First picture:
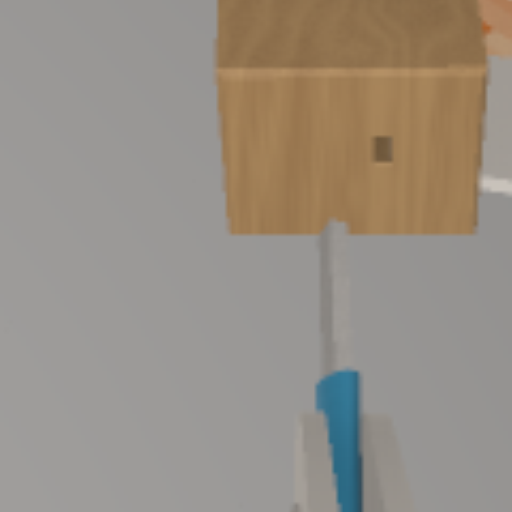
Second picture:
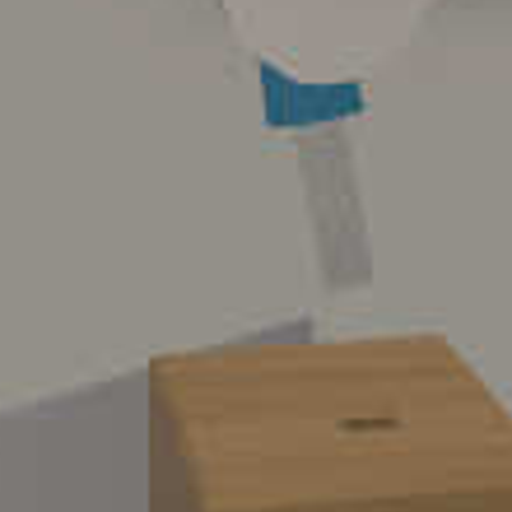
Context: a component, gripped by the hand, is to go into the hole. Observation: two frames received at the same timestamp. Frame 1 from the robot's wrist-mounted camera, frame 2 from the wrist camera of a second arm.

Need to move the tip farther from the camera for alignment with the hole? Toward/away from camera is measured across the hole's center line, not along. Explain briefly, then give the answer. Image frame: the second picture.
The second picture: tip at (349, 283), hole at (368, 422)
The first picture: tip at (332, 228), hole at (382, 150)
Let g be the gap along the axis, d the offset away from the second picture's camera, and s the offset to the right in the second picture
s ≈ -1.5 mm
In the second picture it looks 11.1 mm out along the axis: 0.92 g + 0.4 d = 11.1
In the first picture it looks -5.9 mm across the axis (right is positive): -0.95 d + 0.32 s = -5.9
Solving: g = 9.6 mm, d = 5.7 mm
Answer: No
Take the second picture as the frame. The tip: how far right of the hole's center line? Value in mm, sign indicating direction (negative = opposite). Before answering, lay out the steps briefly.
Tip at (349, 283), hole at (368, 422)
Gap along the axis ≈ 9.7 mm
Pushed straight in, it lands at (350, 393)
Its miss has a component of 17.9 px left
Scale that way ≈ 11.52 px/mm
Offset = 17.9 / 11.52 = 1.6 mm
Answer: -1.6
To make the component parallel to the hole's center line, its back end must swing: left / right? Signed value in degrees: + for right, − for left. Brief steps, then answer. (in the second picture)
Tip at (349, 283)
10 mm back along its center line: (327, 174)
If it were straight, that would be at (348, 170)
The difference has a component of 21.4 px left
At about 11.2 px/mm, that's 21.4 / 11.2 = 1.9 mm
Its back end leans asin(1.9 / 10) = 11° that way, so its tip points right
Answer: 11
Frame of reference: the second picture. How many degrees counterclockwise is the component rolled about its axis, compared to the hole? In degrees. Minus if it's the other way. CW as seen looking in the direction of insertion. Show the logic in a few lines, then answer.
Across its tip, its midline runs from (325, 287) to (373, 279)
Matched to the hole, that would run from (326, 290) to (372, 277)
So it's rolled about 16° clockwise
Answer: -16
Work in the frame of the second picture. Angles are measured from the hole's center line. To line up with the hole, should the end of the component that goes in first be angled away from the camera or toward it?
toward
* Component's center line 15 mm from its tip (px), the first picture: (337, 381)
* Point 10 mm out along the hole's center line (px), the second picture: (367, 303)
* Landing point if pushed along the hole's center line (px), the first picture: (329, 150)
